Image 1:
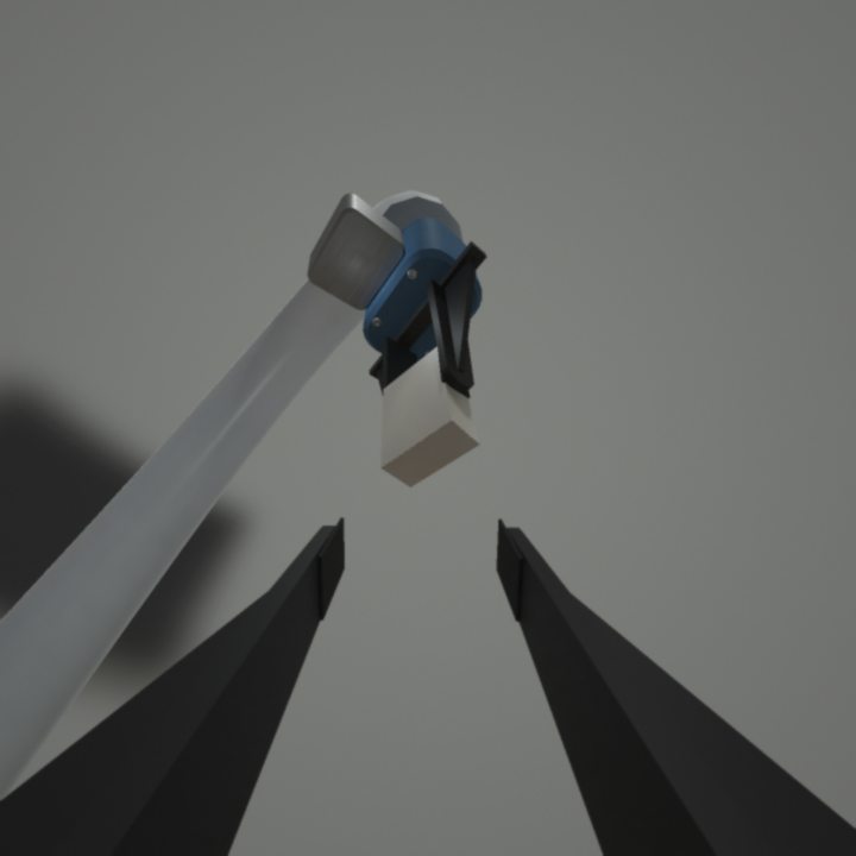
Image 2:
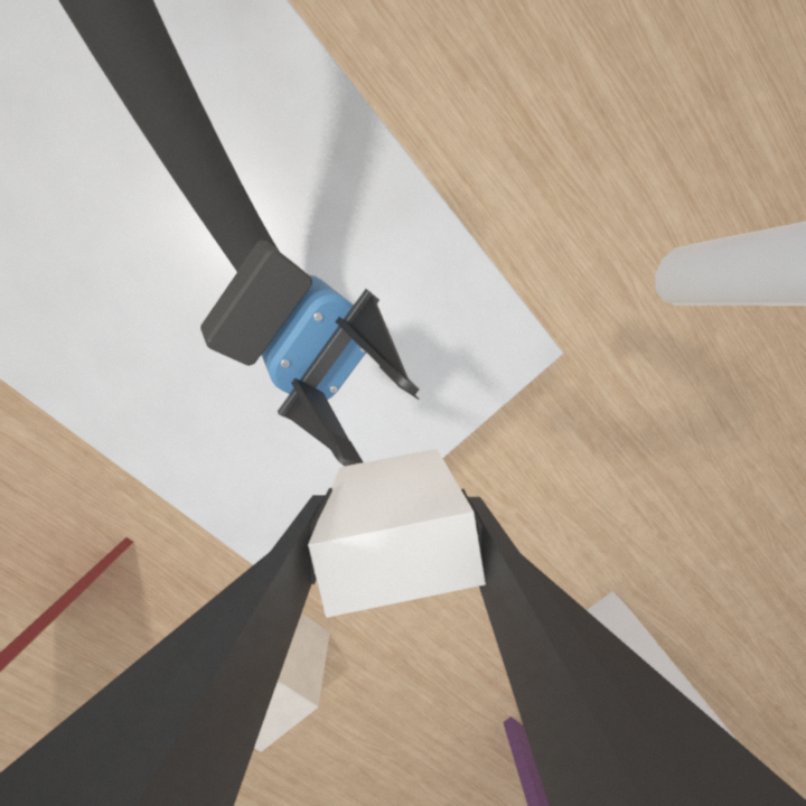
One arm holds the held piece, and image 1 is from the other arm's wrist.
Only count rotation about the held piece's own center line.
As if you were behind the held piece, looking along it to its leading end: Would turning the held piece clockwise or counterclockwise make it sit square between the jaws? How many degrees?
clockwise, 11°
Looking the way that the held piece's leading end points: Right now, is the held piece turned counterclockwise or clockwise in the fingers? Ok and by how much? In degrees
counterclockwise, 11°
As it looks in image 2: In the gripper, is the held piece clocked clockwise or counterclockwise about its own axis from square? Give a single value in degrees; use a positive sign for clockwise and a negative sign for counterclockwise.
-11
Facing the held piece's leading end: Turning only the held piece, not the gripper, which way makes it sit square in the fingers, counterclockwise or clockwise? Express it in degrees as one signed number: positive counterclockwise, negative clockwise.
11
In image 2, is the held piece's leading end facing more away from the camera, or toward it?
away
